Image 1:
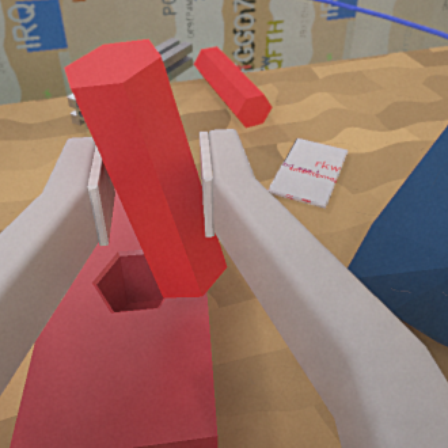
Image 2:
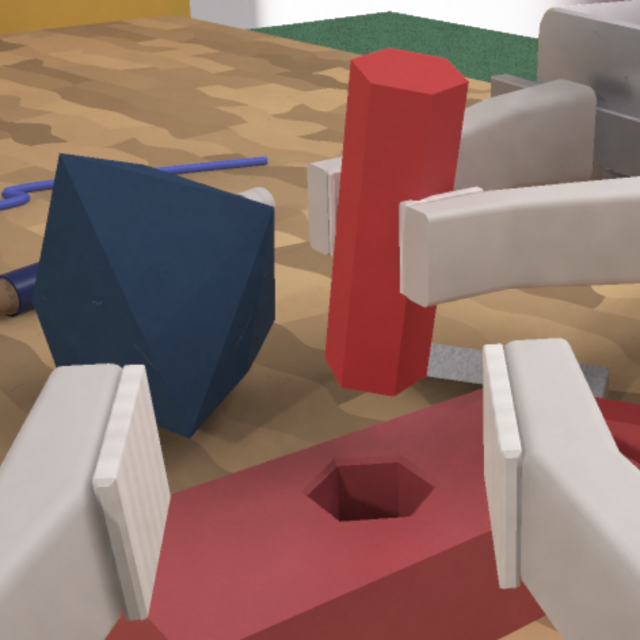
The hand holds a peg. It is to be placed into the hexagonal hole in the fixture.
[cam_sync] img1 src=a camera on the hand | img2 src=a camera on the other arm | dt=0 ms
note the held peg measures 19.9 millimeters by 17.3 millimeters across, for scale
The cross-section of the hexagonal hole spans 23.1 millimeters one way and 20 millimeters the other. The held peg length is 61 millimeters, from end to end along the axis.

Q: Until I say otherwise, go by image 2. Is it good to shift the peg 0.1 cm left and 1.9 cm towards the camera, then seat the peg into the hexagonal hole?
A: Not yet. Tilt the peg's top 6.0° left and 9.9° away from the camera, pivoting on its tip. Roll it 13.6° counterclockwise, as seen from its top. Then make that move, and slide it straight in.
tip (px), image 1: x=189, y=268
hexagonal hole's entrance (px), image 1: x=137, y=278
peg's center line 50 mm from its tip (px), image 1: x=129, y=108
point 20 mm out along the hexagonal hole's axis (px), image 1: x=129, y=228
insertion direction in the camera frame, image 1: [-0.03, 0.84, 0.55]
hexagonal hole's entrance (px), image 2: x=371, y=486
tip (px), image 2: x=375, y=366
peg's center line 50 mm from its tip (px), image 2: x=403, y=129
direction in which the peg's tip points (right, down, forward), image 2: [-0.18, 0.83, 0.53]
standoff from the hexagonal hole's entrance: 1.5 cm
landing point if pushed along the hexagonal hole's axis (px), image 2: x=376, y=436
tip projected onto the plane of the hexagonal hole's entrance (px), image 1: x=192, y=306

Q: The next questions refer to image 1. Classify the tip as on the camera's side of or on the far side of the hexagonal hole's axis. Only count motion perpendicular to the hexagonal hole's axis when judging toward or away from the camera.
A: camera's side

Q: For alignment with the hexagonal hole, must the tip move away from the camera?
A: yes
